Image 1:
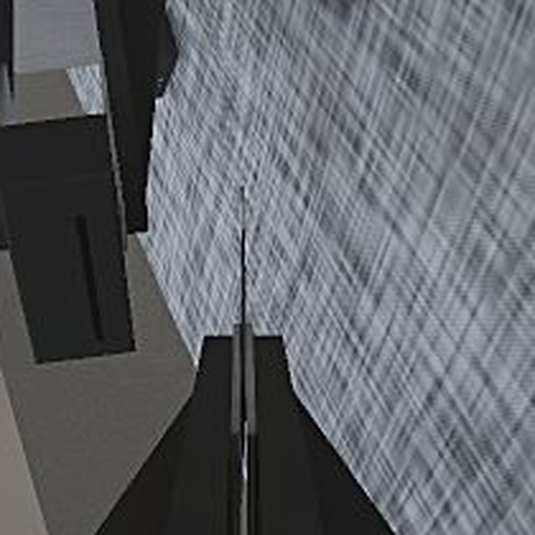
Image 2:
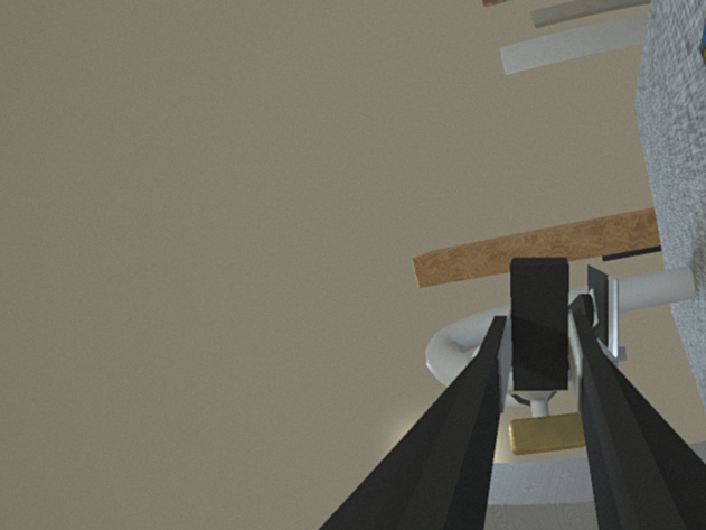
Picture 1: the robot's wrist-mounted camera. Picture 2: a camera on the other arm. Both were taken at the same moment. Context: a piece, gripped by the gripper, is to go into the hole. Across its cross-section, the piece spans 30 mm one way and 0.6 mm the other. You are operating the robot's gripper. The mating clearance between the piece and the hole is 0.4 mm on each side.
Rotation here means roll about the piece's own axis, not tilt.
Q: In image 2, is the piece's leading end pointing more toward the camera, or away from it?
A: toward
